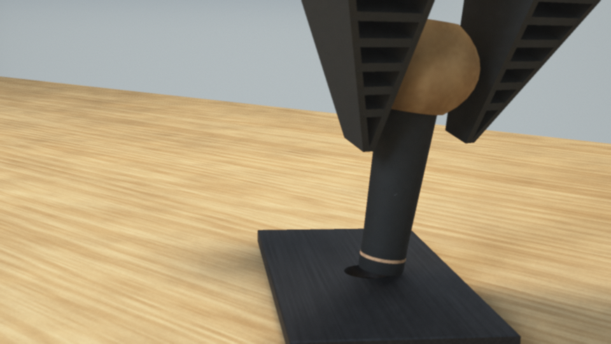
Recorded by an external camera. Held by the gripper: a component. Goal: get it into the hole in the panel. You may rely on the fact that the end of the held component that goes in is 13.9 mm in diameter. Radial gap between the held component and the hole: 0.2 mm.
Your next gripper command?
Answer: Tilt the component's rear end 7° left, pivoting on its bottom. Shift the component 3.9 mm left and 1.6 mm away from the camera. Then push it straight in.
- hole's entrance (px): [367, 271]
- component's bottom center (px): [380, 268]
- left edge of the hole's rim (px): [344, 270]
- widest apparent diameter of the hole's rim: 47 px
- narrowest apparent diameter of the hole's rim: 13 px
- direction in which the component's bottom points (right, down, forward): [-0.15, 0.98, 0.16]
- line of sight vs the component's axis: 75°
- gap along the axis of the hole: 1.4 mm
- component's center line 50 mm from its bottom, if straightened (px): [386, 103]
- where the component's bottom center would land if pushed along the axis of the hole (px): [380, 273]
